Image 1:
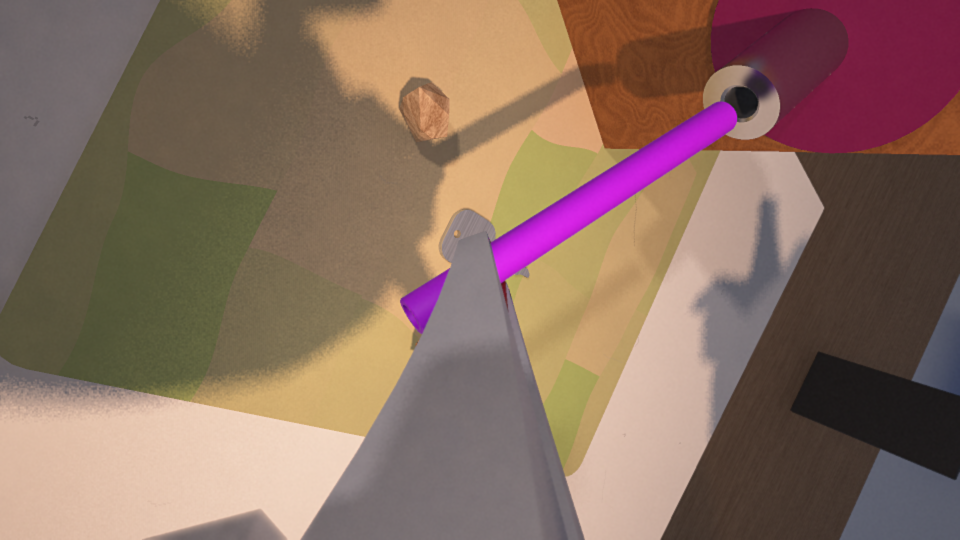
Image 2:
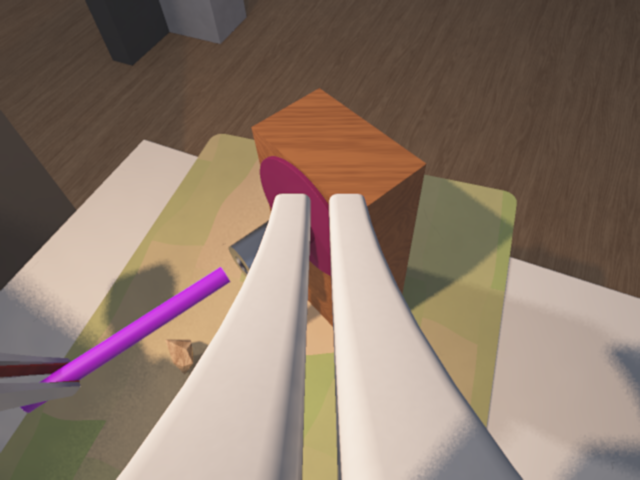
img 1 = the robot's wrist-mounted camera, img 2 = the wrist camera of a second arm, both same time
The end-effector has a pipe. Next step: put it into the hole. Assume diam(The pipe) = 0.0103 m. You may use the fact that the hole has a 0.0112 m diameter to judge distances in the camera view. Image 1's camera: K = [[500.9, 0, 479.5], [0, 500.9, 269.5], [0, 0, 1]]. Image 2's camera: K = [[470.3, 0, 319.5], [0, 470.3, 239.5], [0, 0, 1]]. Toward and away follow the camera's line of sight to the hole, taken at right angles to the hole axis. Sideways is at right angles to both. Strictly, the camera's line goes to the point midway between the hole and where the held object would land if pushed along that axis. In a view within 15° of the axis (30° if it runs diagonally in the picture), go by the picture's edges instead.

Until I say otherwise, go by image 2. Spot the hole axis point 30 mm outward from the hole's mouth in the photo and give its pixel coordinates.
(196, 296)
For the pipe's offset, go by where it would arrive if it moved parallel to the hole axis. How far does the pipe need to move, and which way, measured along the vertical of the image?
0.9 mm toward the bottom
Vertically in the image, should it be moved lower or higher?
Lower
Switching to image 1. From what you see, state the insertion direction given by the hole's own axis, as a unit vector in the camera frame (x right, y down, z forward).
[0.73, -0.59, 0.34]
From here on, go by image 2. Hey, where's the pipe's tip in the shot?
(225, 274)
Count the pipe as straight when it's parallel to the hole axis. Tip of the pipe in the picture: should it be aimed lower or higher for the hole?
higher
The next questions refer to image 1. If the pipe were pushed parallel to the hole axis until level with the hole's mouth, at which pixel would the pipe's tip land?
(740, 101)
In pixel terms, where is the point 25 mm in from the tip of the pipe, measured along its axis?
(668, 151)
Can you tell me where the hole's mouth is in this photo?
(739, 104)
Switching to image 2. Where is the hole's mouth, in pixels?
(241, 265)
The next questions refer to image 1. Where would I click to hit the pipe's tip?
(722, 117)
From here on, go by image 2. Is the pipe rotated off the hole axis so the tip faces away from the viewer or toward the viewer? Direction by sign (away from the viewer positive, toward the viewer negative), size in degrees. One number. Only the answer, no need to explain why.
-5
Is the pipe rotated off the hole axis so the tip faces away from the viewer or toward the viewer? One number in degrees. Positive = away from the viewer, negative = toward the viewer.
-5
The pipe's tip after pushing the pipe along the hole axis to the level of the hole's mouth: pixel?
(240, 263)
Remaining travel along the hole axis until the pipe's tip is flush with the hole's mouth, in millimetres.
10.3 mm
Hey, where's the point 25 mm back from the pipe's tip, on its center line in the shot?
(186, 299)
